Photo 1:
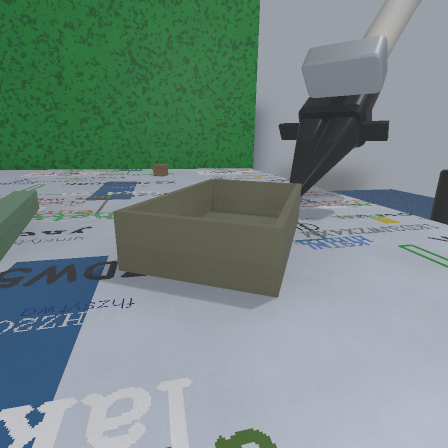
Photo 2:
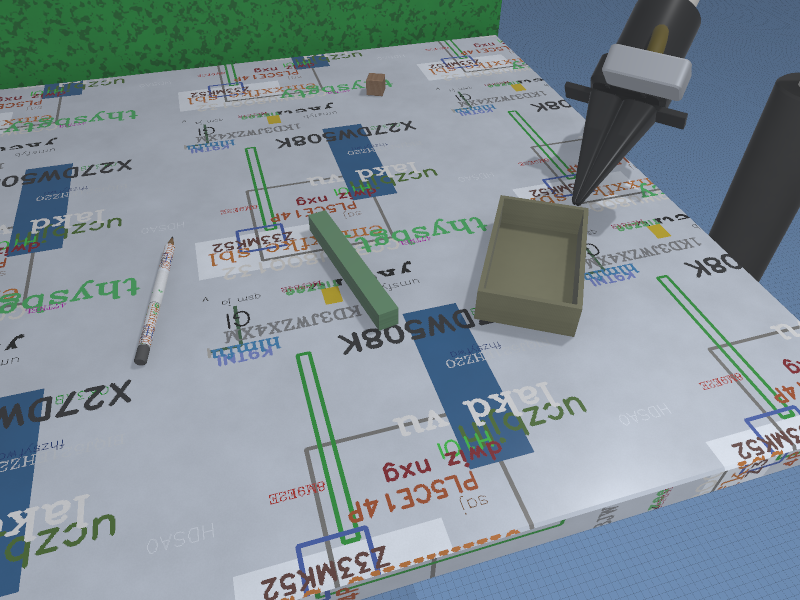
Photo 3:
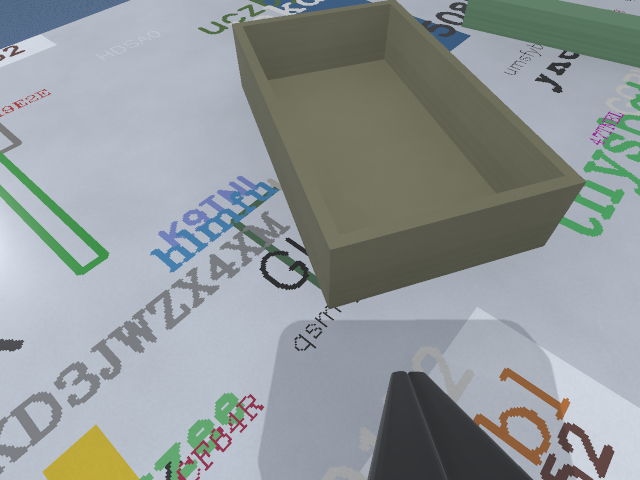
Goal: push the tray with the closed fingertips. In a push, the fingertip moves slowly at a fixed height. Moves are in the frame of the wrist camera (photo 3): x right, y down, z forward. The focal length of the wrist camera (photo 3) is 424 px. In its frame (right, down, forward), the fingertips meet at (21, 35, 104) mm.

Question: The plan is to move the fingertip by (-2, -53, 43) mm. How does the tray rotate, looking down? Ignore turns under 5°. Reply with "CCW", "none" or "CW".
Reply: none
